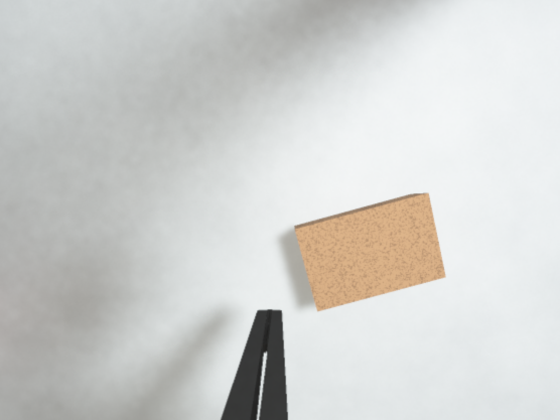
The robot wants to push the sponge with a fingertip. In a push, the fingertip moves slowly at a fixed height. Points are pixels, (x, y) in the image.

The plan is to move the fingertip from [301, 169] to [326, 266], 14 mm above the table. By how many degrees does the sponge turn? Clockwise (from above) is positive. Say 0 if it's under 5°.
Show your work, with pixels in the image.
In the image, it goes mostly down.
The center of mass is at [366, 250].
The push's line passes left of the center of mass.
Pushing down, left of the center of mass, turns it counterclockwise.
Answer: -34
